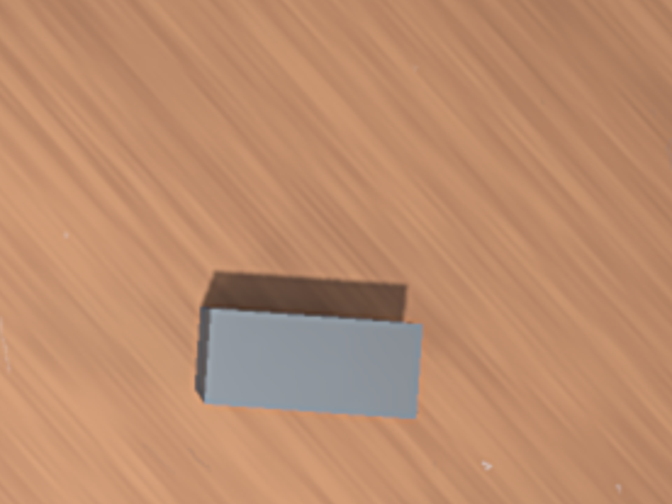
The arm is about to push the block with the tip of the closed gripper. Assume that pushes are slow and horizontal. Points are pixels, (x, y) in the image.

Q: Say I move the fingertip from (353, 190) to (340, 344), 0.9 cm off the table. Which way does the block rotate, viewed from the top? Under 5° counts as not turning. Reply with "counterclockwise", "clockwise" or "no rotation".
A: clockwise
